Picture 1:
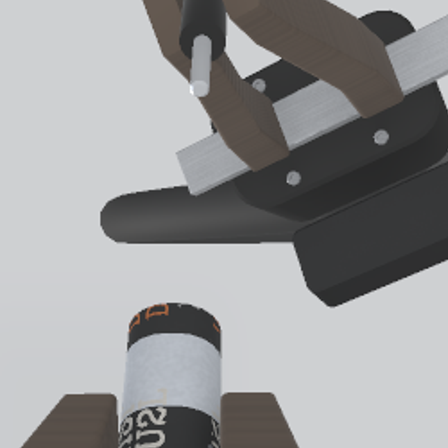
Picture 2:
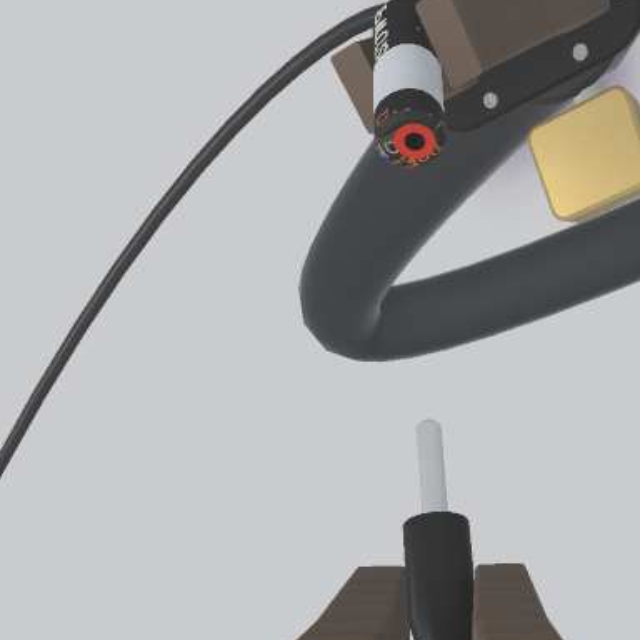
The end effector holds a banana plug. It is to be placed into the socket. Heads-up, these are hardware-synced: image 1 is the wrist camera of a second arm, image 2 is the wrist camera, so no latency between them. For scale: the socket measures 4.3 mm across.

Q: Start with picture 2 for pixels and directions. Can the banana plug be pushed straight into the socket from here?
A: No. Shift the banana plug 2 mm away from the viewer. Then guide it straight in.
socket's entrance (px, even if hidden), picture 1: (182, 326)
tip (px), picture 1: (199, 90)
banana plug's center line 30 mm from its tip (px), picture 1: (204, 12)
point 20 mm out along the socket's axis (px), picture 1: (185, 238)
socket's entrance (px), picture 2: (414, 141)
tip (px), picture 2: (428, 423)
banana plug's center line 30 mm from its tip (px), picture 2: (441, 599)
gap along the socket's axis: 66 mm
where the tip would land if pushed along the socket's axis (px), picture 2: (416, 132)
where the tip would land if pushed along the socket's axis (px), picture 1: (192, 333)
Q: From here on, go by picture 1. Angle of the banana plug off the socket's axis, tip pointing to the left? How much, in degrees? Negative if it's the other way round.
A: 1
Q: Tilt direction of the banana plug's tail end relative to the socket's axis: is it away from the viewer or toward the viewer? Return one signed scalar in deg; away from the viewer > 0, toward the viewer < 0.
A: -1
